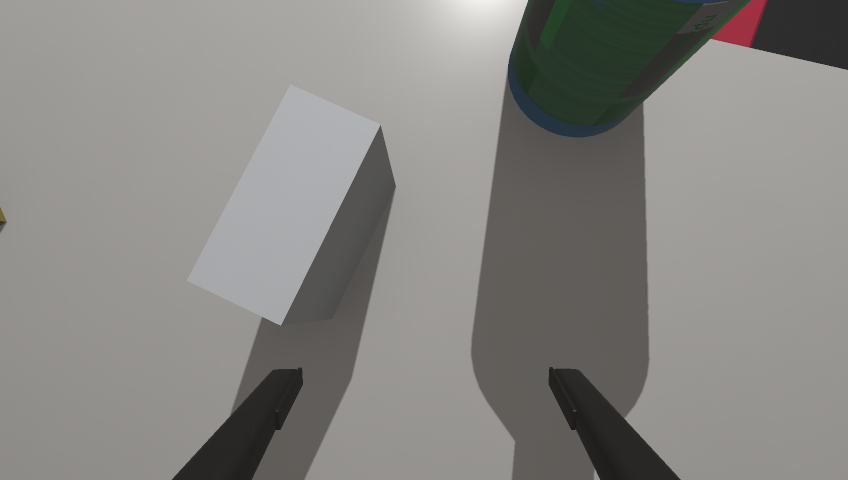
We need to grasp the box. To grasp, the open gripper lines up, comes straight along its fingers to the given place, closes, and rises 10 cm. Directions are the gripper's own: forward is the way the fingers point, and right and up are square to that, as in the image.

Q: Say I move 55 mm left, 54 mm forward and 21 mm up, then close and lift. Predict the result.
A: It's held firmly, and lifts cleanly.
